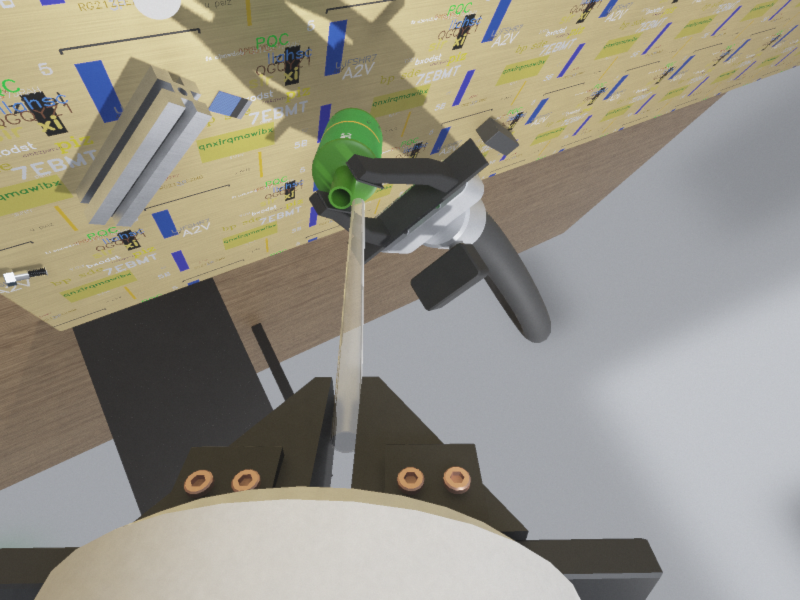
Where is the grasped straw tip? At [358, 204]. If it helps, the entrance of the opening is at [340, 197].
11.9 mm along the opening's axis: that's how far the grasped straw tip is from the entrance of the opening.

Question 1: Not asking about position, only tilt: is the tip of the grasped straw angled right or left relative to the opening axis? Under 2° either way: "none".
none
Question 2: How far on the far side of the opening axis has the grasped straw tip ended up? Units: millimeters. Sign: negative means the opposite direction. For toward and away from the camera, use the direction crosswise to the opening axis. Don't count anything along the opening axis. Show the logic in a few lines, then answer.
Tip at [358, 204], opening at [340, 197]
Gap along the axis ≈ 11.9 mm
Pushed straight in, it lands at [359, 194]
Its miss has a component of 6.9 px towards the camera
Scale that way ≈ 1.59 px/mm
Offset = 6.9 / 1.59 = 4.3 mm
So: -4.3
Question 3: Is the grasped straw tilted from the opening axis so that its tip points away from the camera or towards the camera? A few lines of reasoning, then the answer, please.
Tip at [358, 204]
50 mm back along its center line: [356, 239]
If it were straight, that would be at [351, 252]
The difference has a component of 12.8 px towards the camera
At about 1.84 px/mm, that's 12.8 / 1.84 = 7.0 mm
Its back end leans asin(7.0 / 50) = 8° that way, so its tip points away from the camera
So: Away
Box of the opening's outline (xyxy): [331, 188, 350, 206]
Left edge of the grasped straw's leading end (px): [352, 202]
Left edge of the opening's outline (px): [331, 195]
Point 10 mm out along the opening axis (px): [339, 205]
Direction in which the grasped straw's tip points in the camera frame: [-0.06, -0.51, 0.86]
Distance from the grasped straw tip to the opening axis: 11.2 mm
